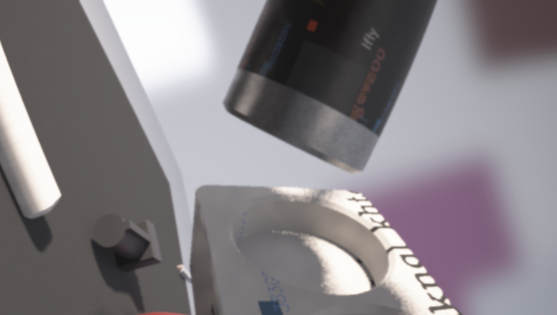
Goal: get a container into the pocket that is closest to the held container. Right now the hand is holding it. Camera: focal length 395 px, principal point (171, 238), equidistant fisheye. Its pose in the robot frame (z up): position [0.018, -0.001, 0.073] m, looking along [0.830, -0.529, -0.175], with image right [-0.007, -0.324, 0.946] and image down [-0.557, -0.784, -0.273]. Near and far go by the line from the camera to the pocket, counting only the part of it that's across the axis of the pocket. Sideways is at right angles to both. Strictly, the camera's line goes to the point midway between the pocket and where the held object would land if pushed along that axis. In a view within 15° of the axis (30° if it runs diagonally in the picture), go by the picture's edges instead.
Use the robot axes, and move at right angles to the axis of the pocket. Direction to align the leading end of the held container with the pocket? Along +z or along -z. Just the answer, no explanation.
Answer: +z

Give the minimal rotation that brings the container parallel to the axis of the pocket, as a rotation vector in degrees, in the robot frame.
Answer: [-19, -3, 8]

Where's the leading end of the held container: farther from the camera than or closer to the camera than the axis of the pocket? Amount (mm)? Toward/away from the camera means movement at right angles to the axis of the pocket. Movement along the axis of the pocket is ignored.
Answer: farther, 1.7 mm

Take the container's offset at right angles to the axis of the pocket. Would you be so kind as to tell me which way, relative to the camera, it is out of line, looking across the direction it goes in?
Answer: Away from the camera

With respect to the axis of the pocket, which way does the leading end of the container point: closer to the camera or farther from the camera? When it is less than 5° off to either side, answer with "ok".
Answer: closer

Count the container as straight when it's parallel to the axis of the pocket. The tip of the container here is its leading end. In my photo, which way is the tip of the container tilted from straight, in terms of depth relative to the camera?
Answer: Toward the camera

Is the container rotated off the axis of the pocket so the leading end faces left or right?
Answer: left

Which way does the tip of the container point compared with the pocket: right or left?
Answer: Left

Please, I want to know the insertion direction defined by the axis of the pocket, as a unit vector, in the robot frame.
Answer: [0.00, -0.93, -0.36]
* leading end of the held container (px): (291, 139)
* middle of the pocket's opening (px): (314, 235)
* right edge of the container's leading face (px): (354, 172)
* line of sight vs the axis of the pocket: 60°
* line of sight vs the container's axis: 87°
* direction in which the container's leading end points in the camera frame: [-0.36, 0.84, 0.40]
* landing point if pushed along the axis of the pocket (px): (275, 223)
